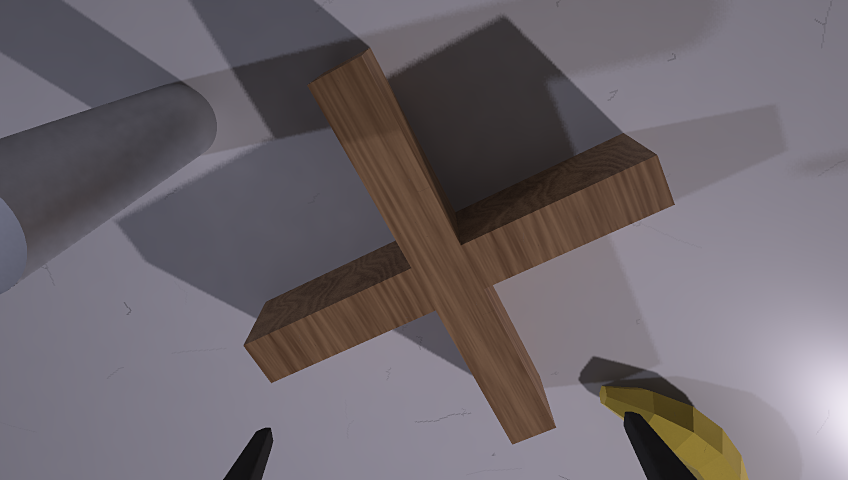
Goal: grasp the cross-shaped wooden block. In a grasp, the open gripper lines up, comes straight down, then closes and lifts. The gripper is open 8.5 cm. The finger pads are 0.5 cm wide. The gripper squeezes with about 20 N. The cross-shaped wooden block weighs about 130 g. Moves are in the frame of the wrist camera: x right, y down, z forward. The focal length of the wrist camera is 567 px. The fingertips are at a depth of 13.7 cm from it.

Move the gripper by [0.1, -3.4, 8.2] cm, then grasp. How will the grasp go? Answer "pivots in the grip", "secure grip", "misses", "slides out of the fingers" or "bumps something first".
secure grip
